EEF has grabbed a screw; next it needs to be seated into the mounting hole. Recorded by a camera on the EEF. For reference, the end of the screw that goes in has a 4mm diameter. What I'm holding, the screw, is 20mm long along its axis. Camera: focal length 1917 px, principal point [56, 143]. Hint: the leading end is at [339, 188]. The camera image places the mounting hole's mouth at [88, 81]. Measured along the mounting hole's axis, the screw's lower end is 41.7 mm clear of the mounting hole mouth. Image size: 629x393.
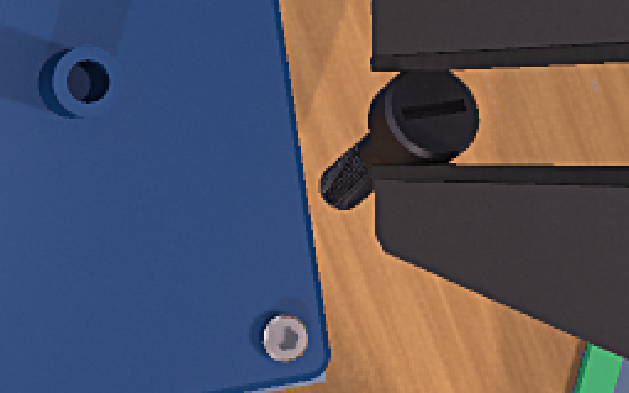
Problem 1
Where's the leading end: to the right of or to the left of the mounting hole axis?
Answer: Right

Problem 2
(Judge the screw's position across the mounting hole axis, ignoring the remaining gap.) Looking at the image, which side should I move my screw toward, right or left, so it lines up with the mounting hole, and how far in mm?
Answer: Left, 13.7 mm

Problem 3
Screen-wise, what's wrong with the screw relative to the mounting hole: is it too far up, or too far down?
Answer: It's too far down on the screen.

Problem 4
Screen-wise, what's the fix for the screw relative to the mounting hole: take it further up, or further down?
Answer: Take it further up on the screen.

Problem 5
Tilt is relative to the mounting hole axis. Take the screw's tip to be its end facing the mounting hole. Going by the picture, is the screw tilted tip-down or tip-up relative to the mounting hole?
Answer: tip-down

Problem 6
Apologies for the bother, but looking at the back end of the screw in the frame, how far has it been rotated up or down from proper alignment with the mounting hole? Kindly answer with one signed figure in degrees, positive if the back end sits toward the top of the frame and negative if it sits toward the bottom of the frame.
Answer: +19°

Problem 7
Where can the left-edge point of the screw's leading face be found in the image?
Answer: [317, 188]

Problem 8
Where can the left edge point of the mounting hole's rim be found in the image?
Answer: [66, 81]

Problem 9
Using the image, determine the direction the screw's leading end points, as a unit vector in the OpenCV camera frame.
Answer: [-0.22, 0.32, 0.92]
